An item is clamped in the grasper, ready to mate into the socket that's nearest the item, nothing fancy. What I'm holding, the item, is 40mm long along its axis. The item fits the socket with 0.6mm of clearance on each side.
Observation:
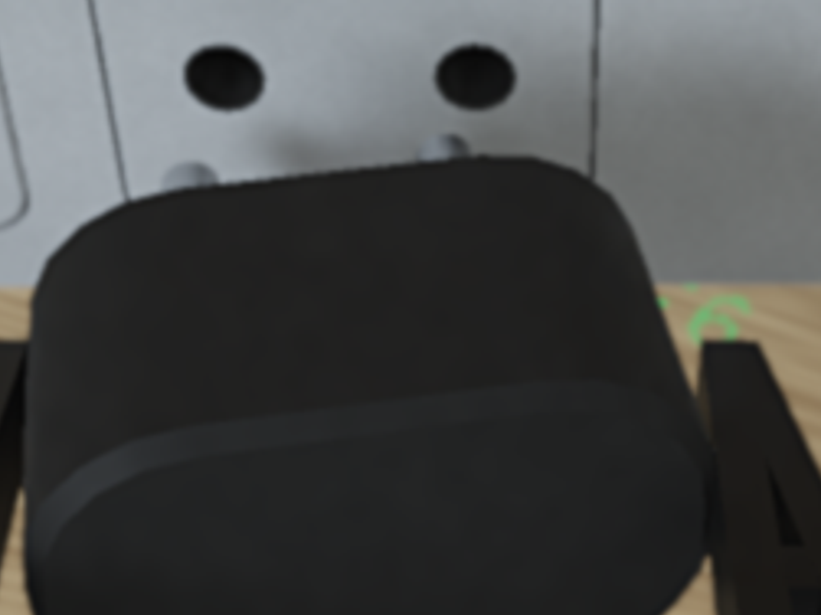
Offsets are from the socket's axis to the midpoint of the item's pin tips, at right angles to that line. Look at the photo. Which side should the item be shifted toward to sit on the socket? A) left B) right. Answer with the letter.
B
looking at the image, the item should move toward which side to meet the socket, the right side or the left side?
the right side
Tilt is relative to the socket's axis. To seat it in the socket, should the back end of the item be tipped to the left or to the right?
left
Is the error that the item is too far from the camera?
Yes
